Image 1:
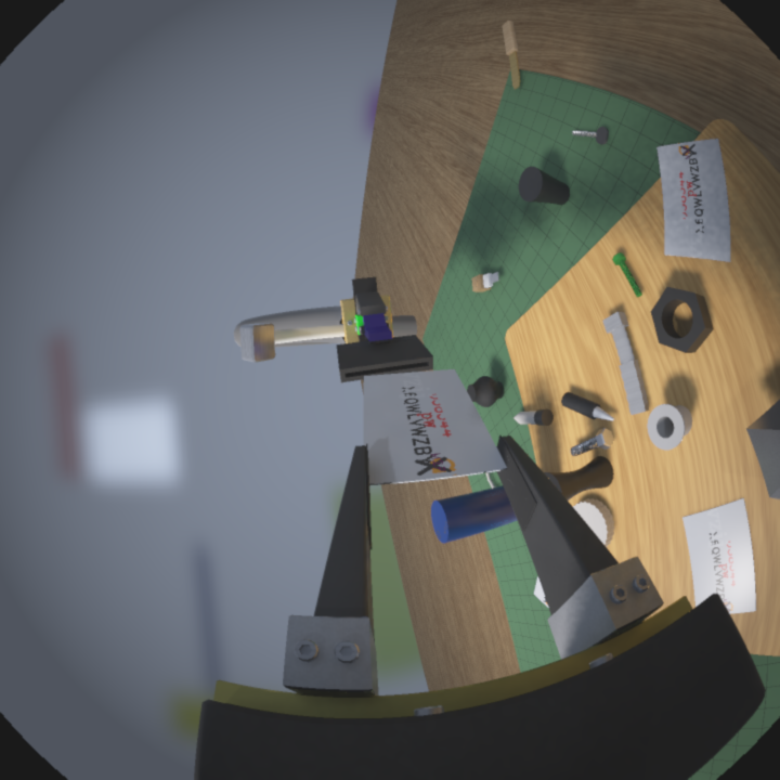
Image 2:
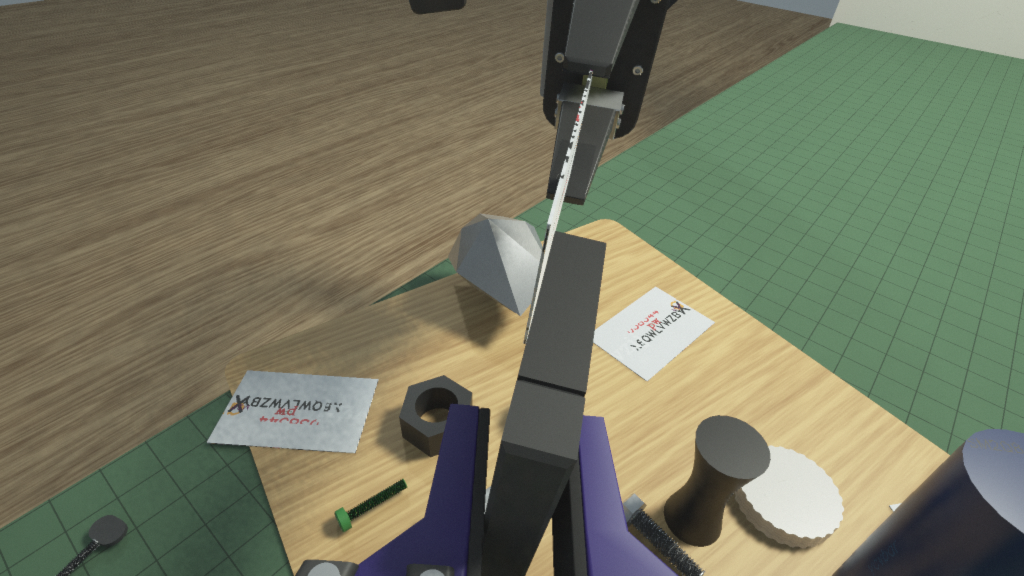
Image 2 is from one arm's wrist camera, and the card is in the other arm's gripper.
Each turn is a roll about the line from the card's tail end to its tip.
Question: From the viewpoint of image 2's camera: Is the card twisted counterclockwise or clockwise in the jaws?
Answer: Clockwise
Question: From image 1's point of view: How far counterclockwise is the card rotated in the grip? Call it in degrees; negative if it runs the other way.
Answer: +3
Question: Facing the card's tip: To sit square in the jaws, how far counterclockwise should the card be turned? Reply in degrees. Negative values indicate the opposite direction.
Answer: +3
